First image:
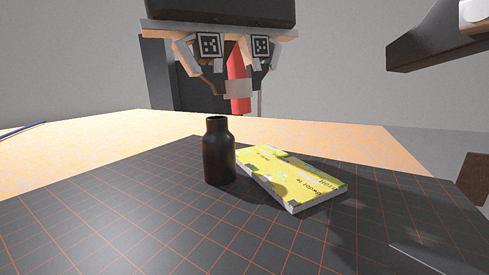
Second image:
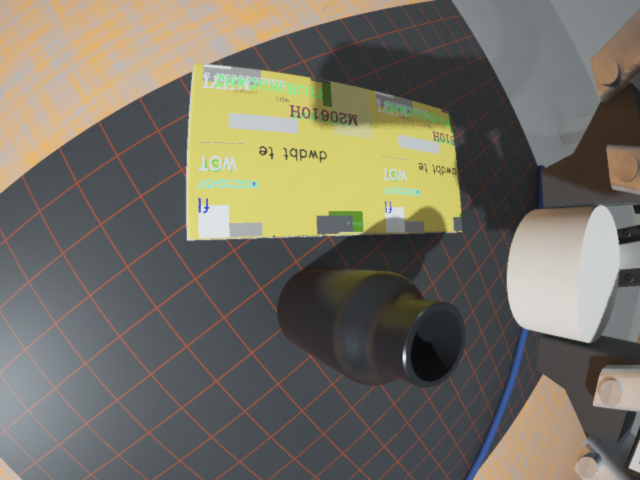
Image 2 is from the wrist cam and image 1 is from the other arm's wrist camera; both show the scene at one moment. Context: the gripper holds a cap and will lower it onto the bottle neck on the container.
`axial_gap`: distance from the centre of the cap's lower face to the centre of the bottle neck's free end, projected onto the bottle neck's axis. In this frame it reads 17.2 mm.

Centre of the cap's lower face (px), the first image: x=238, y=97
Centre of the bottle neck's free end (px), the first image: x=216, y=117
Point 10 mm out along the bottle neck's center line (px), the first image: x=215, y=106
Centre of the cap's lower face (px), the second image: x=538, y=269
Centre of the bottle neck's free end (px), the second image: x=438, y=346
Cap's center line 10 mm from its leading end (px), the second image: x=581, y=273
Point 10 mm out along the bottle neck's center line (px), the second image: x=473, y=356
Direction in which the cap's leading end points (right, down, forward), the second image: [-0.38, -0.01, 0.92]
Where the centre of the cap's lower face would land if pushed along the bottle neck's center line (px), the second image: x=475, y=268
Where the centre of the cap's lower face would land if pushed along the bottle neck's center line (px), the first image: x=239, y=118
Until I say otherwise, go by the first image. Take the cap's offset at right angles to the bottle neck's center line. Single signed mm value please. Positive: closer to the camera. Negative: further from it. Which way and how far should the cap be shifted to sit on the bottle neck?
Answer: -6.3
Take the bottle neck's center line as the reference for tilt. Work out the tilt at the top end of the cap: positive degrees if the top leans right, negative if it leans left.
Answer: -4°
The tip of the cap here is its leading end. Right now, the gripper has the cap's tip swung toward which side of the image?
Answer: Right
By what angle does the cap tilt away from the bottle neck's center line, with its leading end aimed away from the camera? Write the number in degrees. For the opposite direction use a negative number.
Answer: -2
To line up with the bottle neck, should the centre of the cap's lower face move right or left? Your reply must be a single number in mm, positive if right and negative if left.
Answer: -19.6
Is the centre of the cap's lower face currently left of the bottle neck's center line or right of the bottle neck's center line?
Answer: Right
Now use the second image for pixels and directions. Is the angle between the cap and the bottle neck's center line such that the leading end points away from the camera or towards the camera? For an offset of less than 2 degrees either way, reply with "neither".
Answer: Away
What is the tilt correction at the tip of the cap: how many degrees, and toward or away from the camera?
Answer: 3° toward the camera
